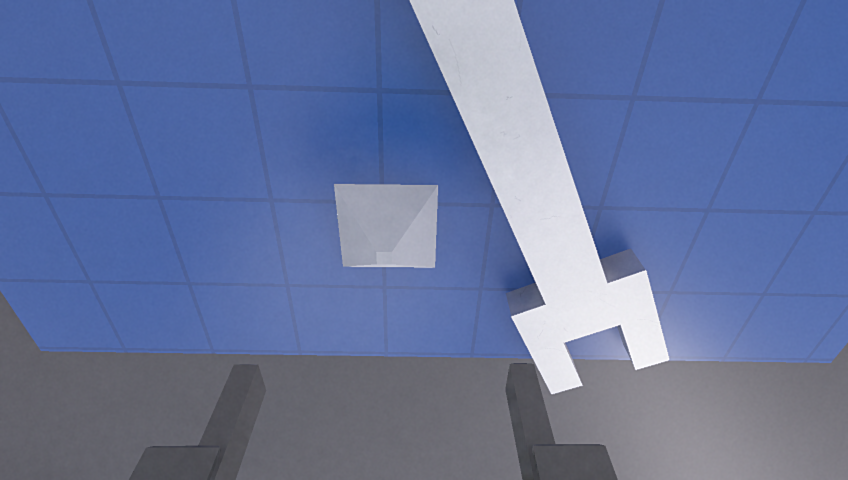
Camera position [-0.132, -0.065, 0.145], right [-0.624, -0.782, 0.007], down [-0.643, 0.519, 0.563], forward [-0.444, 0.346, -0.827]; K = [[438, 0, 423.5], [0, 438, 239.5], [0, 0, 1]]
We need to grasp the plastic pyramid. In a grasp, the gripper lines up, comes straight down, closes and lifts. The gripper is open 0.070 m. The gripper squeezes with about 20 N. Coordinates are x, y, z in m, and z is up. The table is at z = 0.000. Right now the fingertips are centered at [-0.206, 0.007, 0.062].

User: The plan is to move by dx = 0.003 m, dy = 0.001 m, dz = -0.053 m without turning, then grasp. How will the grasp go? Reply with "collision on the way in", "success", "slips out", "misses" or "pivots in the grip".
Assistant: slips out

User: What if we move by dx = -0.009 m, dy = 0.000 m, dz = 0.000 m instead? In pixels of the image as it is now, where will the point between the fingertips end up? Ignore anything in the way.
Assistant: [404, 387]

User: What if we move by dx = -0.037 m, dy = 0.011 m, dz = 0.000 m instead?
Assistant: [434, 442]

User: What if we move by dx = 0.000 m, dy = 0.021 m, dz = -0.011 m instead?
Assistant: [339, 371]

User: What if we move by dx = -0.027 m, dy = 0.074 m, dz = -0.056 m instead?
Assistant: [314, 370]

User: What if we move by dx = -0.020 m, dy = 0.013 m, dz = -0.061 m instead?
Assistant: [401, 293]

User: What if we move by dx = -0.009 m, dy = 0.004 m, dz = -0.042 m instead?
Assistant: [401, 298]
